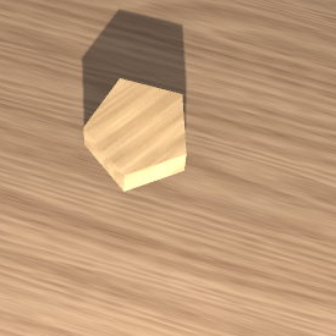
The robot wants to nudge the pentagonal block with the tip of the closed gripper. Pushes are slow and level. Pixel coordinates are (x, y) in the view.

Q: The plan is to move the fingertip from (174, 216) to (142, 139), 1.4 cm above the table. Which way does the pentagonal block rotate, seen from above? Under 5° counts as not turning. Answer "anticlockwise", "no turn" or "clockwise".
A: no turn
